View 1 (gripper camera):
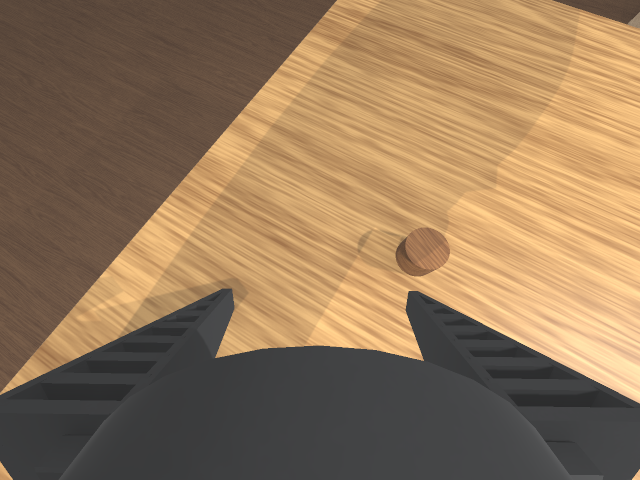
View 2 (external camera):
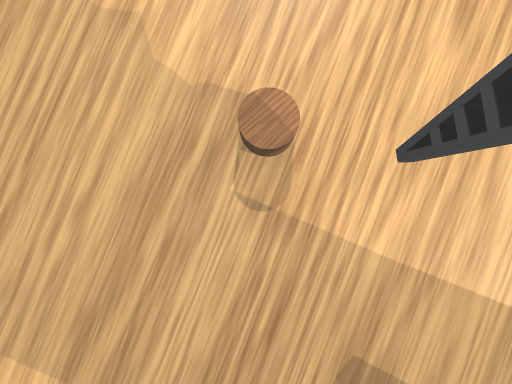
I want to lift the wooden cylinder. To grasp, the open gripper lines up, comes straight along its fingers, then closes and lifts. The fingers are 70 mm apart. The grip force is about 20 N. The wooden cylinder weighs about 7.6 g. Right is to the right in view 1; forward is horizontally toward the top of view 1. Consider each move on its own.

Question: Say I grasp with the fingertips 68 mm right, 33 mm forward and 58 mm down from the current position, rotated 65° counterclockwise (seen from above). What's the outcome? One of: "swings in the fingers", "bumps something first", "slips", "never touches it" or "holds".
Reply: holds

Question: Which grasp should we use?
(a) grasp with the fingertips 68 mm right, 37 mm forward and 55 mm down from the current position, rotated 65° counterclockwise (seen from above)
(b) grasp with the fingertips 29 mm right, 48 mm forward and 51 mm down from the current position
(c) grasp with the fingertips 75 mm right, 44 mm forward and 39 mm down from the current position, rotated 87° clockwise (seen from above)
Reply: (a)

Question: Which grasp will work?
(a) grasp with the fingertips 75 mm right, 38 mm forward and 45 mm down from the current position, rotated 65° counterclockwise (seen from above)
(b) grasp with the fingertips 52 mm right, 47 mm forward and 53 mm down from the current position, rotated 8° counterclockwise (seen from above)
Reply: (b)
